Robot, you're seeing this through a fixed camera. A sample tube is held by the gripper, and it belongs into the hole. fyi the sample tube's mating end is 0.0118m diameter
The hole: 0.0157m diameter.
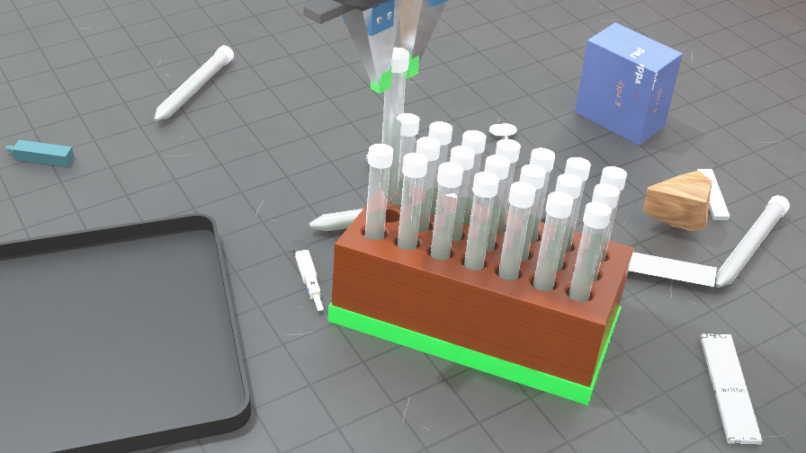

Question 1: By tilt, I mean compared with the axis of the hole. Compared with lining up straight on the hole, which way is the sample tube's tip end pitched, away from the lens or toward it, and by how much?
Away from the lens, 4°
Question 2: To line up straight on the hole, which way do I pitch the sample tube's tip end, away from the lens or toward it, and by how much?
Toward the lens, 4°
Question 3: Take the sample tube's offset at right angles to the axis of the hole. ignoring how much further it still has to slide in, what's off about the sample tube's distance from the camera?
it's too far
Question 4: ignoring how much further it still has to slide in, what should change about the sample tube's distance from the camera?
make it closer
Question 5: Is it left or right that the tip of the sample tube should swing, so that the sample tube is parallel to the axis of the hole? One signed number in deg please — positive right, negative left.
-1
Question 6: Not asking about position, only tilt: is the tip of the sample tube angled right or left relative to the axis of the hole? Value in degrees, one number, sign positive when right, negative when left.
1
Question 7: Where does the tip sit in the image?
[388, 200]
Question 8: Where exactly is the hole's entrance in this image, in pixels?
[388, 214]
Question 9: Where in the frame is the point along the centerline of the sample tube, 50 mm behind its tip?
[392, 134]
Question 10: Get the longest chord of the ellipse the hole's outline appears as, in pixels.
25 px
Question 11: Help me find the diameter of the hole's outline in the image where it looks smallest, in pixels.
14 px
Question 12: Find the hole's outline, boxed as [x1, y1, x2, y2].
[375, 207, 400, 221]
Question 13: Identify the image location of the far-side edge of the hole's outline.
[388, 207]
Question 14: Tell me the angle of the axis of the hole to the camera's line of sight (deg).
56°
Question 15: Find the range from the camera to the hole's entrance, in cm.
65.1 cm
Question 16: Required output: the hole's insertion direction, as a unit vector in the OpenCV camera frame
[-0.08, 0.82, 0.56]
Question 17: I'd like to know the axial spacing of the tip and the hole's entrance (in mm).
7.2 mm
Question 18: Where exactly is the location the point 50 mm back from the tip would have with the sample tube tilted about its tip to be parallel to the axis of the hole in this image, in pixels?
[394, 131]
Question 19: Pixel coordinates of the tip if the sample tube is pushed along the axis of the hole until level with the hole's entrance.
[387, 210]
